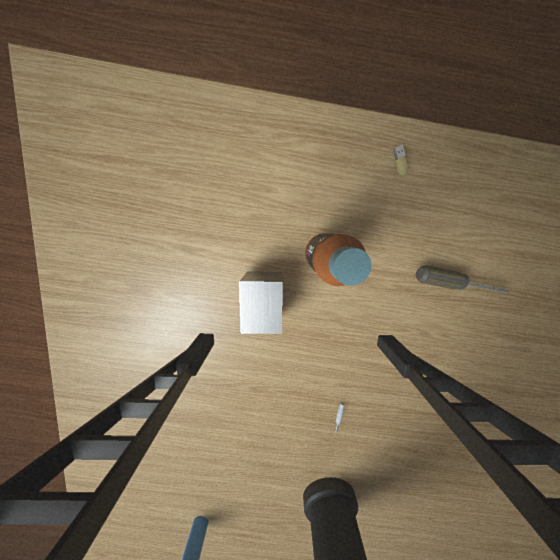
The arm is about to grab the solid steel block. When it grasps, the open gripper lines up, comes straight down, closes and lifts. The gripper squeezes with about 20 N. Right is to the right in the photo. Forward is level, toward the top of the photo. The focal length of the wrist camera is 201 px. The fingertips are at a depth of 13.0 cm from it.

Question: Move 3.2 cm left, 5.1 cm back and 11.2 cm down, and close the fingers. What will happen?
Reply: The fingers miss it, and close on air.

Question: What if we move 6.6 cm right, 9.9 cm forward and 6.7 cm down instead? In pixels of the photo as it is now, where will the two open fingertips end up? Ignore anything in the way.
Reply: (307, 192) and (431, 193)

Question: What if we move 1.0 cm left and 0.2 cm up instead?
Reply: (197, 340) and (362, 342)

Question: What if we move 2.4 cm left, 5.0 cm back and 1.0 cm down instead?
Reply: (192, 391) and (331, 393)

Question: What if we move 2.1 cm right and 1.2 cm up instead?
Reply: (243, 349) and (421, 350)
